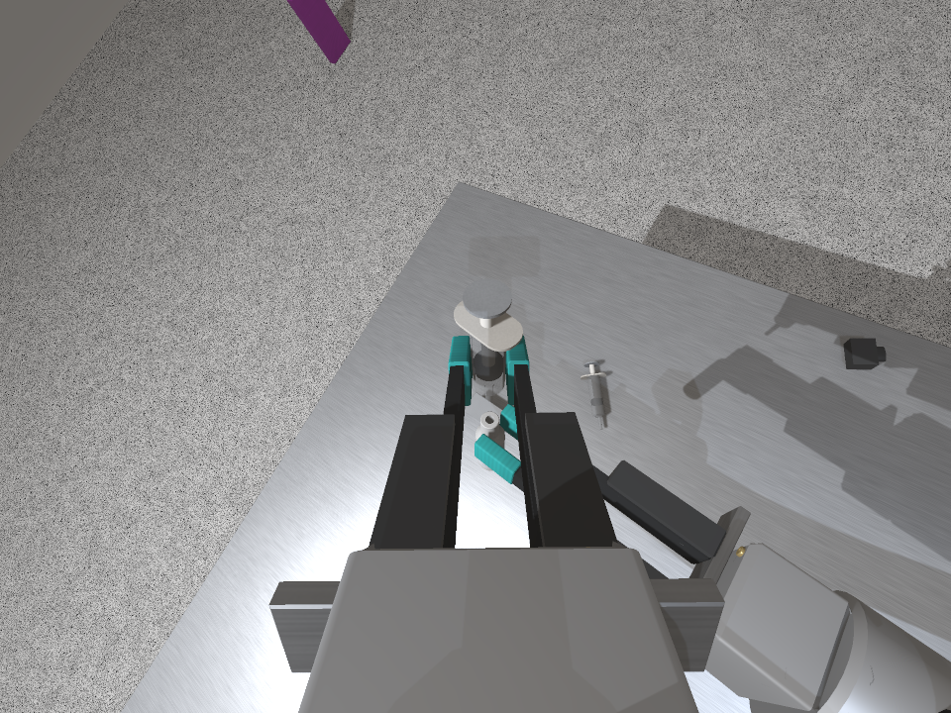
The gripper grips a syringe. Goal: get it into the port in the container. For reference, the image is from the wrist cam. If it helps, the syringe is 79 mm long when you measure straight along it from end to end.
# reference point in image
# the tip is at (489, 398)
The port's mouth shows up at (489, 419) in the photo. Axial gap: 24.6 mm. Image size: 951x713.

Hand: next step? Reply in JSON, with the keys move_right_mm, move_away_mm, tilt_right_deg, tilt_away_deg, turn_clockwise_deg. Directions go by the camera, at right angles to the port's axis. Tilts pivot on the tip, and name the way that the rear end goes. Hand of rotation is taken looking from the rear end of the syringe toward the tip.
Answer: {"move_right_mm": 0.0, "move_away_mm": 0.0, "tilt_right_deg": 0, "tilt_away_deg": 0, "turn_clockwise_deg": 0}
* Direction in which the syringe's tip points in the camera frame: [0.04, 0.55, 0.83]
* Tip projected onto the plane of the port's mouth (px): (489, 419)
